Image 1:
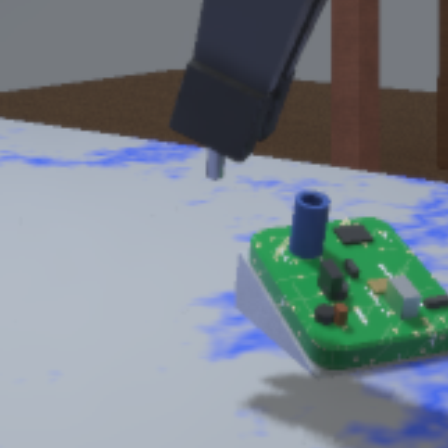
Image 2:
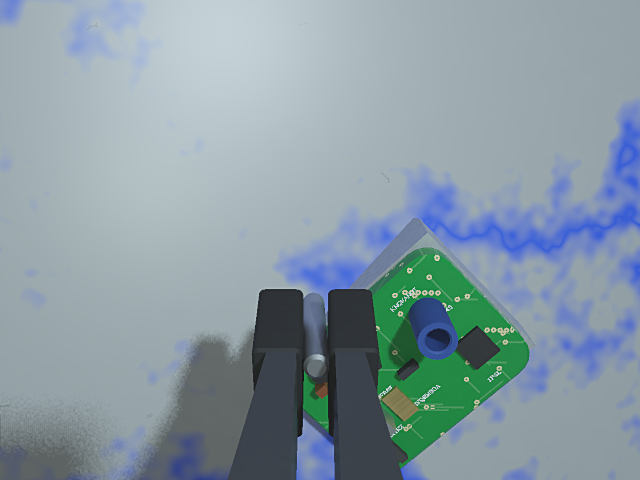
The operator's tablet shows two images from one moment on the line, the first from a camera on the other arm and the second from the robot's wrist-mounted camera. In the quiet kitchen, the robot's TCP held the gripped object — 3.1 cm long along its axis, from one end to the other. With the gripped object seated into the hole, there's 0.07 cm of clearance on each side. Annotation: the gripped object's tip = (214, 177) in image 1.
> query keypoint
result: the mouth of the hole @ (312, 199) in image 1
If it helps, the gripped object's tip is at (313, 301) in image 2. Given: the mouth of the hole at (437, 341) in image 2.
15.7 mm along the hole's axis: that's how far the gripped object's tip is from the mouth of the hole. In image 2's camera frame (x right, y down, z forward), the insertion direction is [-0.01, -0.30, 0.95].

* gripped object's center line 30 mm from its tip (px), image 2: (316, 365)
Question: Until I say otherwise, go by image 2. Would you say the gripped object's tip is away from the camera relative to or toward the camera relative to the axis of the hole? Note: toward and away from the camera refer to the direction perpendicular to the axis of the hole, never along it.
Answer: toward
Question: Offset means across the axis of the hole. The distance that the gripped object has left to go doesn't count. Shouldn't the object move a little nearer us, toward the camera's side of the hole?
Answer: No
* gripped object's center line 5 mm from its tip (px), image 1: (215, 159)
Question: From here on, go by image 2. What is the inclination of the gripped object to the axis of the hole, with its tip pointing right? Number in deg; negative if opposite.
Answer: -1
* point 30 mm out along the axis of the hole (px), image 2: (464, 406)
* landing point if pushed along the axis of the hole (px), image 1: (209, 231)
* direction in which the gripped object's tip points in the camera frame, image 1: [-0.12, 0.91, 0.41]
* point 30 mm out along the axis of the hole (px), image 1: (326, 99)
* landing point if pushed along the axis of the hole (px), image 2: (312, 276)
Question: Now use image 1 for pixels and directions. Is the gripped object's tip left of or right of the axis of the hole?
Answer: left
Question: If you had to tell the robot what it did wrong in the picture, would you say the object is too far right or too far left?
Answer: I'd say it's too far left.
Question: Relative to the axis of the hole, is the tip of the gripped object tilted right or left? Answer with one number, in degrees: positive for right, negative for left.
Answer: 1
